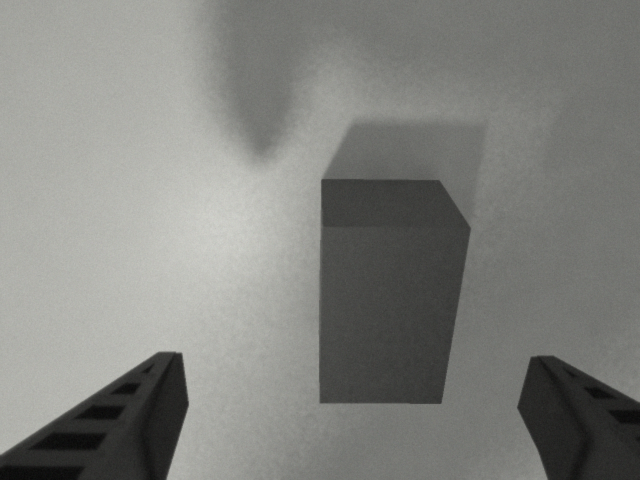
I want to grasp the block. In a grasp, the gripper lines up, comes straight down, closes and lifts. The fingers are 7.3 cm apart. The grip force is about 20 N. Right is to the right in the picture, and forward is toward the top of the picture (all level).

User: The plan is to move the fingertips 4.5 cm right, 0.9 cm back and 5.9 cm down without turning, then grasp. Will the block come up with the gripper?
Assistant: No

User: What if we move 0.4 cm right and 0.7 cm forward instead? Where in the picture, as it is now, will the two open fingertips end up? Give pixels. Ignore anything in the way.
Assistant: [201, 350] and [548, 354]

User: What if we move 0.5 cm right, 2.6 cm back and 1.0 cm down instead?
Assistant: [228, 427] and [511, 429]

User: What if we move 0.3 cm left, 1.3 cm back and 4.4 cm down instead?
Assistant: [213, 311] and [451, 314]
